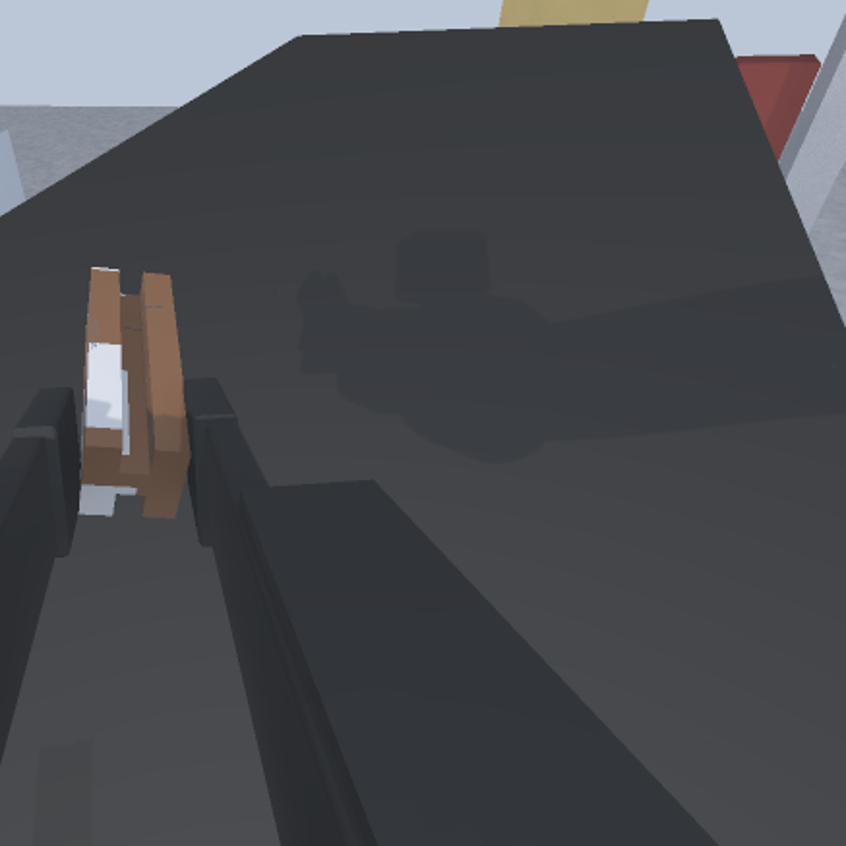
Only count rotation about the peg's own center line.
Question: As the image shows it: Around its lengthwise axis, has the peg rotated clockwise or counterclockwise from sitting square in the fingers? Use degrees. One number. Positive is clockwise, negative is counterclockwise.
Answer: 11
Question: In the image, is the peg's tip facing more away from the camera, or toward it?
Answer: Away
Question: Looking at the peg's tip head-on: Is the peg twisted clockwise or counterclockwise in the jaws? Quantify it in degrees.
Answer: Counterclockwise, 11 degrees
